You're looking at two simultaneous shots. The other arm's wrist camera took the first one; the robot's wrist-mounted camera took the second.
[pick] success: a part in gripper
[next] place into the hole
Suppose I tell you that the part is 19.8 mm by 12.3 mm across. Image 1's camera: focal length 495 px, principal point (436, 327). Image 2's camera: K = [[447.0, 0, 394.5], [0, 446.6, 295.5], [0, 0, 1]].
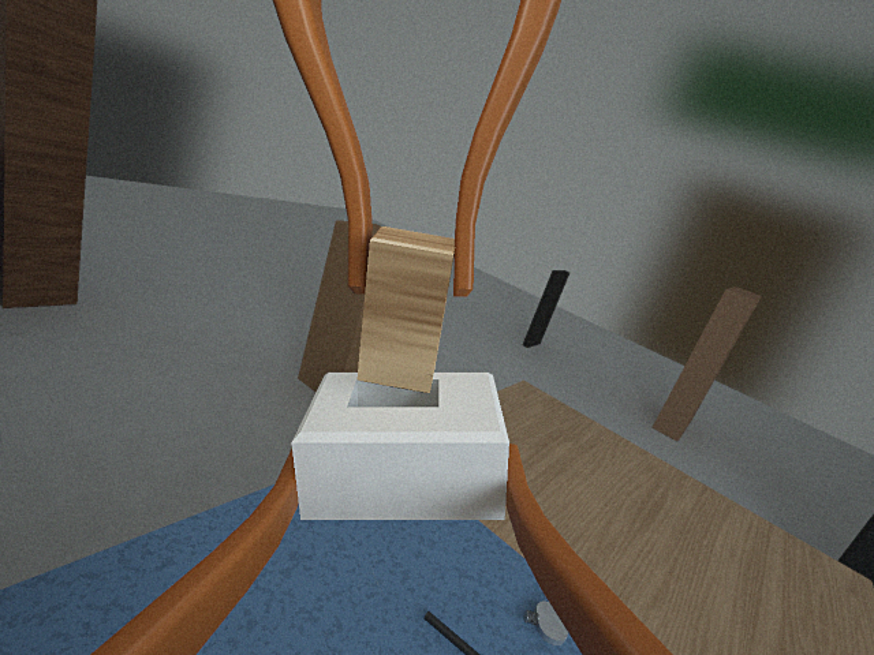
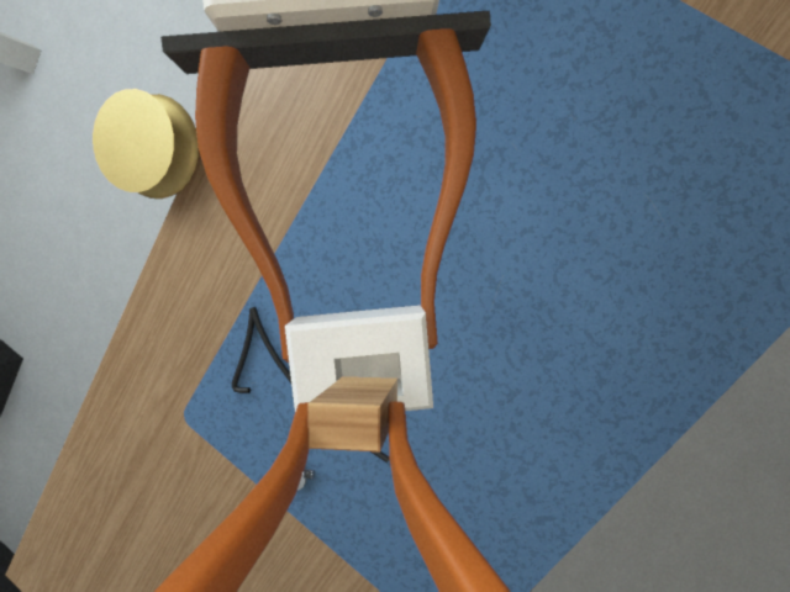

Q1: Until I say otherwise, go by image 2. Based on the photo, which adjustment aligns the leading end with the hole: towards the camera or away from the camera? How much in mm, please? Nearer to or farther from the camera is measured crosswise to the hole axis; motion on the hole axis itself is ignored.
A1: towards, 6 mm
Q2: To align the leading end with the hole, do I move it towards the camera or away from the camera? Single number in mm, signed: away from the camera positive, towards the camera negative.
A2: -6
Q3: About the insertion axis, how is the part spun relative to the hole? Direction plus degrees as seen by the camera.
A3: CW 5°
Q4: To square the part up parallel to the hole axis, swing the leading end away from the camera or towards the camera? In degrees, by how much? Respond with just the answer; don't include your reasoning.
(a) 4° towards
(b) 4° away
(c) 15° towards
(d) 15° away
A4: a
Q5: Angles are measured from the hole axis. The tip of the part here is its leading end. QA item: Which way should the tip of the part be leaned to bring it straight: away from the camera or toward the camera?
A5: The tip should be leaned 4° toward the camera.
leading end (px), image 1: (397, 376)
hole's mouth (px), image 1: (395, 392)
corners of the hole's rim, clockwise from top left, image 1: (356, 379), (438, 379), (439, 407), (346, 407)
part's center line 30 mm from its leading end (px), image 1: (410, 276)
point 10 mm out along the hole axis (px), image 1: (394, 358)
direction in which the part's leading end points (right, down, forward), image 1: [-0.15, 0.89, 0.44]
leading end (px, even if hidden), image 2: (369, 394)
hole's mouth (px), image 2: (368, 377)
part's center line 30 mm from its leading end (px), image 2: (351, 417)
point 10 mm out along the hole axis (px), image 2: (368, 385)
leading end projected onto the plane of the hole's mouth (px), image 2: (370, 392)
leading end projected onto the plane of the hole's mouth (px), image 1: (397, 383)
